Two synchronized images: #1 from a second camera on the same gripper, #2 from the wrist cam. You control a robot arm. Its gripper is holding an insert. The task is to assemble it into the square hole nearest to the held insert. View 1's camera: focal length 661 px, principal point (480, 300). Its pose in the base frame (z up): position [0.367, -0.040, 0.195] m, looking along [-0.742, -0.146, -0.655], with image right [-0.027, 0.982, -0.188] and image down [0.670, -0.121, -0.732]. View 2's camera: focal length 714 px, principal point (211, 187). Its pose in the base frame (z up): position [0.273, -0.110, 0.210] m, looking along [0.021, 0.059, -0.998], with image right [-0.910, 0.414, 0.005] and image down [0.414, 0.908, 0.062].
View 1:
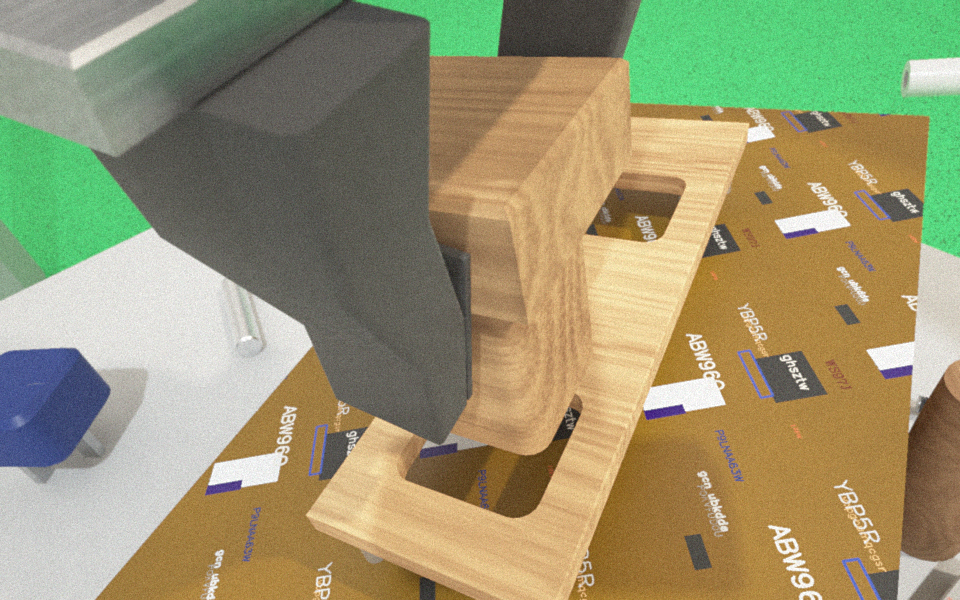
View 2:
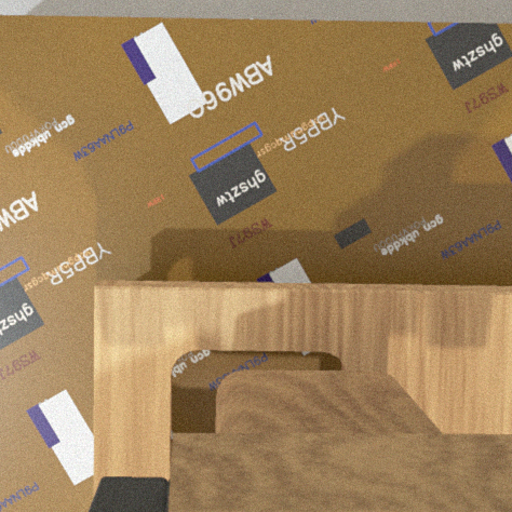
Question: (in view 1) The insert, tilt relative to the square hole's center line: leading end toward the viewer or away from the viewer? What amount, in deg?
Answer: 1.2° toward
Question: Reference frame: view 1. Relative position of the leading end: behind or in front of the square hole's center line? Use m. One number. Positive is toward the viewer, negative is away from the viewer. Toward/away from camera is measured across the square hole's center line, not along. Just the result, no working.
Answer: -0.0057
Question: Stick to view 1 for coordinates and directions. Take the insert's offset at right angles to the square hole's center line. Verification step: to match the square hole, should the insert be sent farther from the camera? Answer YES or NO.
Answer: NO
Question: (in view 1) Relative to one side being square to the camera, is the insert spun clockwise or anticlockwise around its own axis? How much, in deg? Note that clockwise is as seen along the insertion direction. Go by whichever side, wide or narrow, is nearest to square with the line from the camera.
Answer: 35.6° clockwise
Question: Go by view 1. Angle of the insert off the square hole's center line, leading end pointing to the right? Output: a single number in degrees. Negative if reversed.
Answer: -0.8
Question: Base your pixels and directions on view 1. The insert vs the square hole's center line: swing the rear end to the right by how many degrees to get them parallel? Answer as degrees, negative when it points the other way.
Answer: -0.8
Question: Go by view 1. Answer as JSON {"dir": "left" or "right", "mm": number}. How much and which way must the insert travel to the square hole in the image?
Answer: {"dir": "left", "mm": 5.0}
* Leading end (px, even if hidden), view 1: (501, 381)
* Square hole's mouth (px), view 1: (490, 434)
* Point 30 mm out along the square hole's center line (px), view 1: (459, 328)
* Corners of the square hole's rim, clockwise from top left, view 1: (460, 362), (589, 395), (529, 525), (387, 473)
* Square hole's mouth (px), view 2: (258, 437)
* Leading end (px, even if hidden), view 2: (307, 460)
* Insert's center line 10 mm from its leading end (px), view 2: (318, 490)
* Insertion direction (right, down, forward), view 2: [-0.01, -0.06, 1.00]
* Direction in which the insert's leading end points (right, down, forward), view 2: [-0.03, -0.06, 1.00]
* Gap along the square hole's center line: 0.0079 m
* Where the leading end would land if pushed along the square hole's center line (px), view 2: (301, 440)
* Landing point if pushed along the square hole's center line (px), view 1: (508, 406)
